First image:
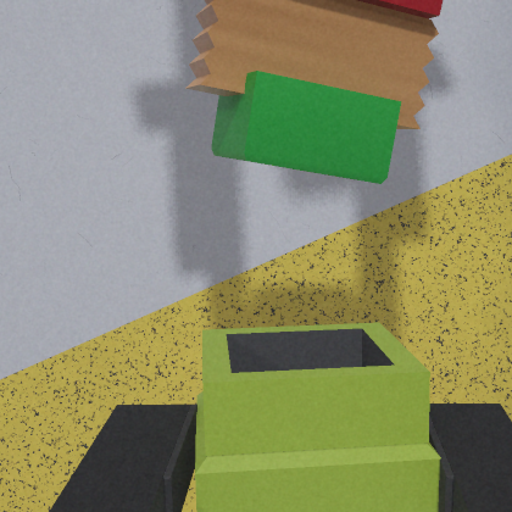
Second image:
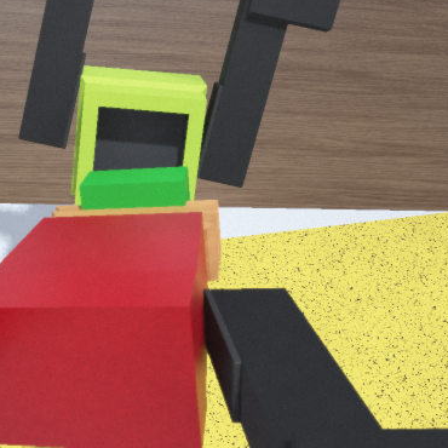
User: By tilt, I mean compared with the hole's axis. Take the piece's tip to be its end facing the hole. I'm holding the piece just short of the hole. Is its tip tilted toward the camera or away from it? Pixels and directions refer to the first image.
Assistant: Toward the camera.

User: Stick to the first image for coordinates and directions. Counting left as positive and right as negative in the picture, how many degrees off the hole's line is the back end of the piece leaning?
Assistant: -10°

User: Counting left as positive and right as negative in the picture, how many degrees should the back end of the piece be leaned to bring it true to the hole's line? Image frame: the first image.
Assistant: 10°

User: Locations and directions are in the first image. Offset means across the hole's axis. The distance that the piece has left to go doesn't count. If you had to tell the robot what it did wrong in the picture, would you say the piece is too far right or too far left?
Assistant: I'd say it's too far left.

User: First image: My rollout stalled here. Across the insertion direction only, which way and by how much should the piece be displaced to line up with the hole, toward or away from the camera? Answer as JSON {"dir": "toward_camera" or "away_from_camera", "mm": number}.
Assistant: {"dir": "toward_camera", "mm": 6.8}

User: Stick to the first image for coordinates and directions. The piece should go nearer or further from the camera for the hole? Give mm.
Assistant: Nearer, 6.8 mm.
